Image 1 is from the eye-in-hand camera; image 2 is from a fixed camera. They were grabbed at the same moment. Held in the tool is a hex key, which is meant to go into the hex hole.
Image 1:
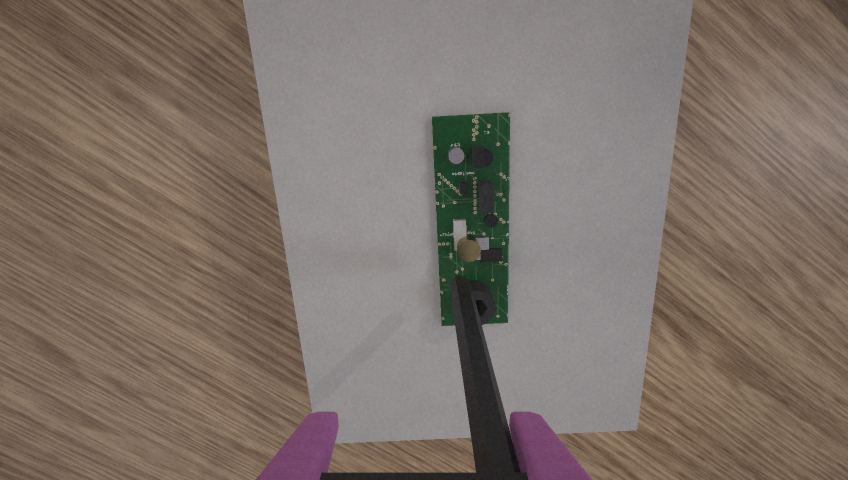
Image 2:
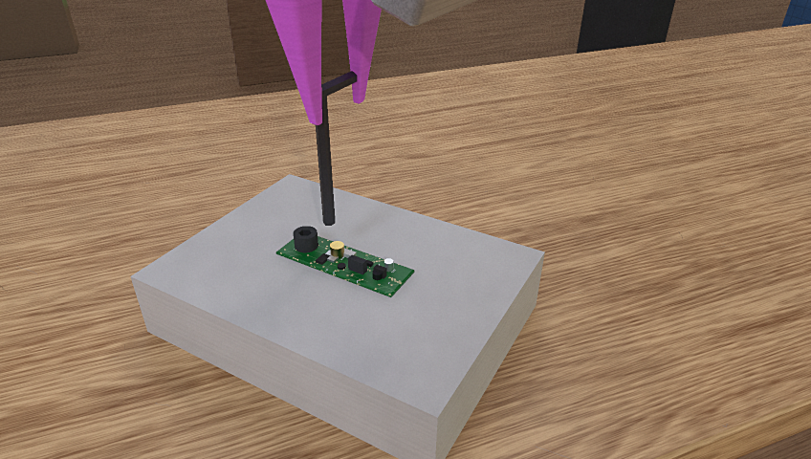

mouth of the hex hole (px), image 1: (476, 308)
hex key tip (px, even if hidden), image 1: (460, 283)
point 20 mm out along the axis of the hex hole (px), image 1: (484, 339)
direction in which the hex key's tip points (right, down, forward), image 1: [0.00, -0.31, 0.95]
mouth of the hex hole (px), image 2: (305, 232)
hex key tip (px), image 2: (329, 223)
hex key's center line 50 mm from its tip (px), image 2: (323, 141)
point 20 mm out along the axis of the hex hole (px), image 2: (302, 202)
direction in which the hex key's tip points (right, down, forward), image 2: [0.00, 0.83, 0.56]
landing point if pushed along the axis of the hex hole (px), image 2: (330, 233)
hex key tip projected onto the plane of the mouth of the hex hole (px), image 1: (458, 275)

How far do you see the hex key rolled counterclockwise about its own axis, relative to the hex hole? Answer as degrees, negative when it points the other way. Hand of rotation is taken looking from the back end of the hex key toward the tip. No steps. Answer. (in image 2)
-3.1

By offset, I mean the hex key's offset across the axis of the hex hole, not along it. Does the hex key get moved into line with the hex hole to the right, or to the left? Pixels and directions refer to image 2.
left

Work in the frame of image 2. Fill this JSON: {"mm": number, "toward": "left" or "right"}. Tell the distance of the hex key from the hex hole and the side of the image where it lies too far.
{"mm": 14, "toward": "right"}

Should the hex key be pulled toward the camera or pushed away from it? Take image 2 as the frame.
pushed

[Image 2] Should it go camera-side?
No.

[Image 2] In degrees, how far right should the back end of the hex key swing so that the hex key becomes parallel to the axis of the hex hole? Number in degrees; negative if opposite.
0.0

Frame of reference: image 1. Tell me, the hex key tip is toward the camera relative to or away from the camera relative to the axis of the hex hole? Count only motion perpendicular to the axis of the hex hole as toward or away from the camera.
toward
